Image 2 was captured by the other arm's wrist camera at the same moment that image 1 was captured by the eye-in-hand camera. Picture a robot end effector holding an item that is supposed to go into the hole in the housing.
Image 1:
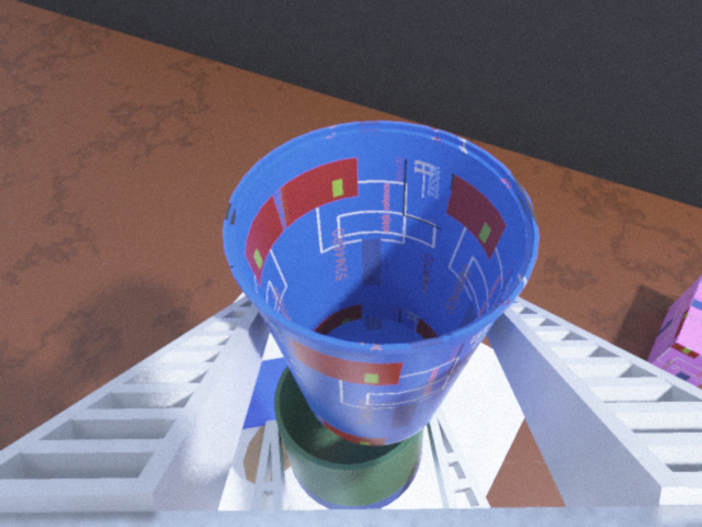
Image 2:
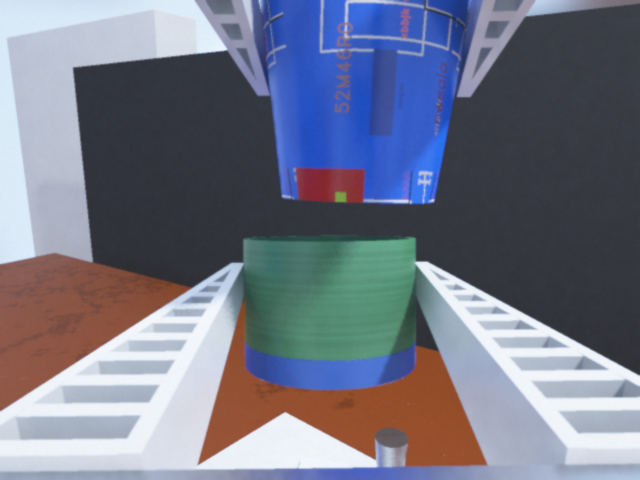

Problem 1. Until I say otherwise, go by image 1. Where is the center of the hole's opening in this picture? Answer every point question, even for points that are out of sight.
(349, 394)

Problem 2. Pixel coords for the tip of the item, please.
(373, 376)

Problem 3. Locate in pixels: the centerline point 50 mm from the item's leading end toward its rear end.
(376, 300)

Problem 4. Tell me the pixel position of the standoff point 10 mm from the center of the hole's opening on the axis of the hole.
(348, 381)

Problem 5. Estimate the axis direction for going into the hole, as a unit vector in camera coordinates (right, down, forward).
[0.06, 0.69, 0.72]

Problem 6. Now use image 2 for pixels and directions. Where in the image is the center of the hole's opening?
(329, 238)

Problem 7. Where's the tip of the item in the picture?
(357, 199)

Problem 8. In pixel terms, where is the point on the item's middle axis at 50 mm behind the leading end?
(362, 55)

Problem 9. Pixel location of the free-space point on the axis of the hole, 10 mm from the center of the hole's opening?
(329, 210)

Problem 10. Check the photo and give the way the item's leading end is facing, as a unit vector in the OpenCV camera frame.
[-0.03, 0.99, 0.12]

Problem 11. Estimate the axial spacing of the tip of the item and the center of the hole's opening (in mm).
14.0 mm

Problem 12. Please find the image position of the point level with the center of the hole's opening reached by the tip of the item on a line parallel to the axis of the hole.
(357, 238)

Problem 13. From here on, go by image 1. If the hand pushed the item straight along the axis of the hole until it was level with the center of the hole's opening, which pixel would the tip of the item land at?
(374, 394)

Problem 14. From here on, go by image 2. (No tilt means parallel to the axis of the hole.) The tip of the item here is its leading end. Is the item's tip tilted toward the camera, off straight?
No.

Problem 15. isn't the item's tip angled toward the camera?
no

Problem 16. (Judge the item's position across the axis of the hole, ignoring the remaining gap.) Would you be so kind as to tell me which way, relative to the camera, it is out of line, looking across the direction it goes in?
Toward the camera

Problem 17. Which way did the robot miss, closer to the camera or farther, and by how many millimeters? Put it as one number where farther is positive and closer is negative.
-1.1 mm

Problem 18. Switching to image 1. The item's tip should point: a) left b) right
b

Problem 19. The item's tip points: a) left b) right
a

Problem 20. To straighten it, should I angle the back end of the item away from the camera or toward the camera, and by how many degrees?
Away from the camera, 4.7 degrees

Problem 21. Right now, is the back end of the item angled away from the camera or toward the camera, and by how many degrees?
Toward the camera, 4.7 degrees
